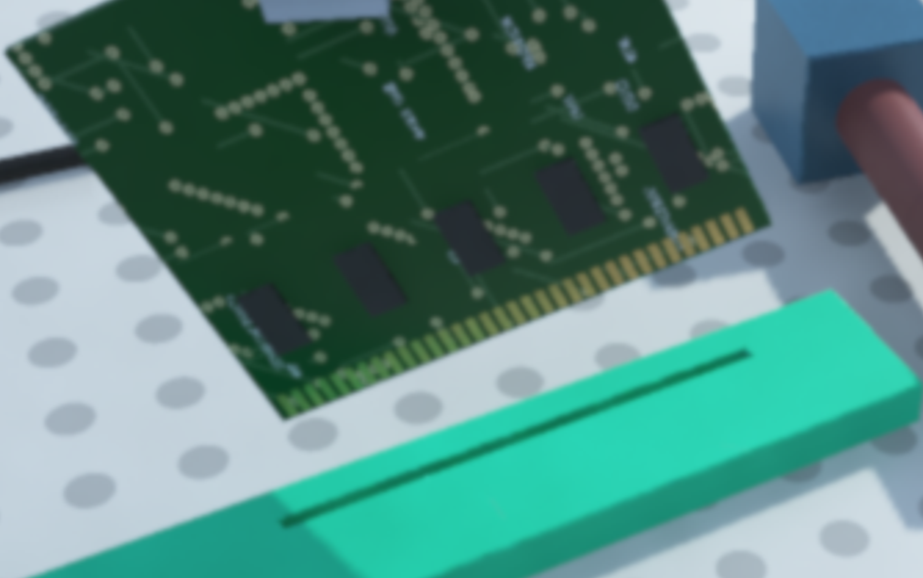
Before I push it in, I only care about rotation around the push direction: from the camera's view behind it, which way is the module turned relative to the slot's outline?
Clockwise
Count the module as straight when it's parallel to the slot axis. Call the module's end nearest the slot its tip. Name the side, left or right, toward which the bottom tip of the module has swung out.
right
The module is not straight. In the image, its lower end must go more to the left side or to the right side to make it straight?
left
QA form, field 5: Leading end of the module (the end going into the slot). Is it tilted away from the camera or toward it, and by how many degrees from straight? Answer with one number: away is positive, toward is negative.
-8°
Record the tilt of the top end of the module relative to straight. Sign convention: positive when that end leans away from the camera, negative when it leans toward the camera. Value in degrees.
8°
